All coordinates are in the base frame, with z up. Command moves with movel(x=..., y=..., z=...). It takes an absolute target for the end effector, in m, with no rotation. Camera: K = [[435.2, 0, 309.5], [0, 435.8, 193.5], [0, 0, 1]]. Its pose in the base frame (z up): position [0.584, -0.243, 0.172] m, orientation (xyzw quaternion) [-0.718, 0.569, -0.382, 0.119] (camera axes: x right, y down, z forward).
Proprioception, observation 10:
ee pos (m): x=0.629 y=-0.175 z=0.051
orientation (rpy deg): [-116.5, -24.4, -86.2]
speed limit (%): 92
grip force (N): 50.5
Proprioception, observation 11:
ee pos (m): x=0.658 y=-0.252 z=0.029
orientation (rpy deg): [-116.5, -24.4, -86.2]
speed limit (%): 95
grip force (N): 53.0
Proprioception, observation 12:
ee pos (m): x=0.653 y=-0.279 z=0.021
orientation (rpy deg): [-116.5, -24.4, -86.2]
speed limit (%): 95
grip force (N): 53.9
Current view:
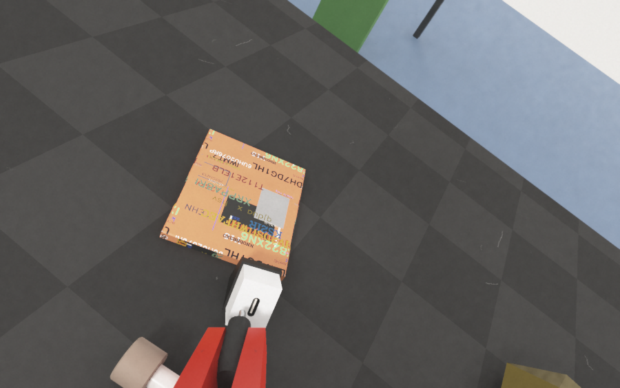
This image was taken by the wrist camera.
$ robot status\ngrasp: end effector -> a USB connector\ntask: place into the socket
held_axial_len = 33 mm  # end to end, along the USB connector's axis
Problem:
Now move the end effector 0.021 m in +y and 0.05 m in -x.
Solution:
movel(x=0.603, y=-0.258, z=0.021)

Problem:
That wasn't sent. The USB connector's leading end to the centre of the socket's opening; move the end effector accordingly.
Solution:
movel(x=0.658, y=-0.282, z=0.022)

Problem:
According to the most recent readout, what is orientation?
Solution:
[-116.5, -24.4, -86.2]
